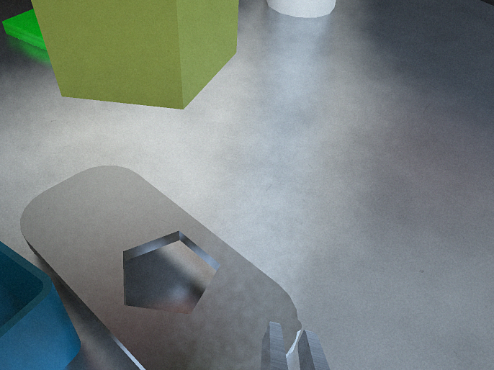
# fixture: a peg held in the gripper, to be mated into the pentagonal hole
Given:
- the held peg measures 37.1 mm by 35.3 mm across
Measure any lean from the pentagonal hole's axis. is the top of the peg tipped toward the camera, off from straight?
yes
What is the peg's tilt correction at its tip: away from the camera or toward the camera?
The tip needs 2° toward the camera.
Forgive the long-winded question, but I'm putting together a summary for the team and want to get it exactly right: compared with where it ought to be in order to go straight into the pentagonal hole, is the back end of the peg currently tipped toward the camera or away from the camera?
Toward
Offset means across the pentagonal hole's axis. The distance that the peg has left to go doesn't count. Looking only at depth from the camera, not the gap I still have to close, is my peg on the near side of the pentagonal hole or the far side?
It's on the near side.
